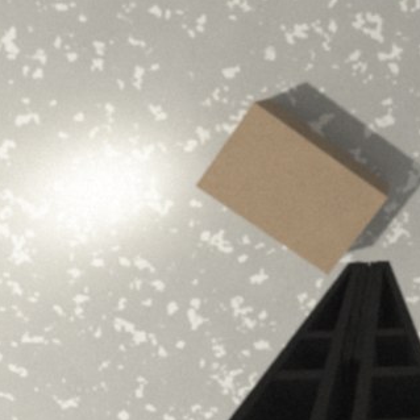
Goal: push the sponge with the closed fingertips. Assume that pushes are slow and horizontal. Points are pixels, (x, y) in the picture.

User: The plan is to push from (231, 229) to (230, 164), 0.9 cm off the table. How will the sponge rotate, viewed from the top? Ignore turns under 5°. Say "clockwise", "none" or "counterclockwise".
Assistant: clockwise
